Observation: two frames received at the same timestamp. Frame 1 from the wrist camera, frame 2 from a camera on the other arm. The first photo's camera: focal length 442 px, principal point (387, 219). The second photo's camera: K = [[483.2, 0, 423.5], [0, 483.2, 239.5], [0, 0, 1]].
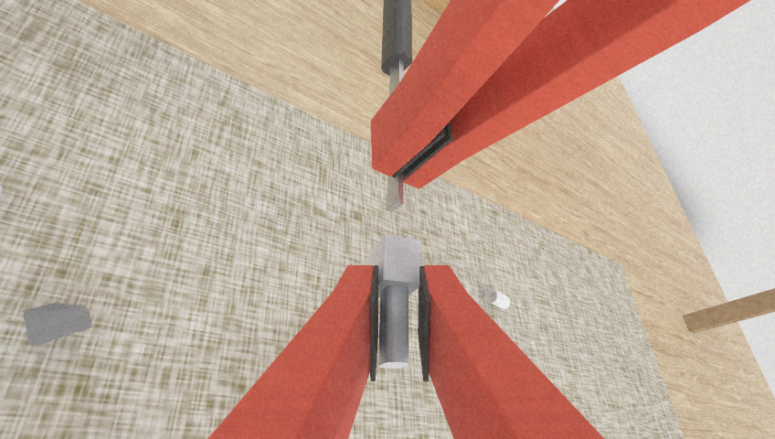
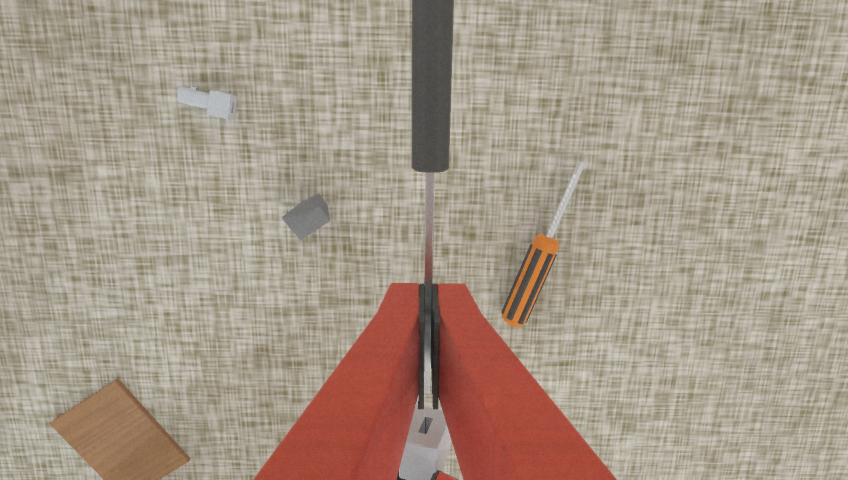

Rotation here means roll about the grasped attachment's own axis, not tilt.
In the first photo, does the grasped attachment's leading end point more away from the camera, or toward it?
away

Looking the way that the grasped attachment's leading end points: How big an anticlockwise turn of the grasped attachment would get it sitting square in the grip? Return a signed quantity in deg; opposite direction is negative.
+19

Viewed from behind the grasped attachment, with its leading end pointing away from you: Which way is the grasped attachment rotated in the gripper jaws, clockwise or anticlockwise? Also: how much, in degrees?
clockwise, 19°

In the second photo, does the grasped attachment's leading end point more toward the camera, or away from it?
toward
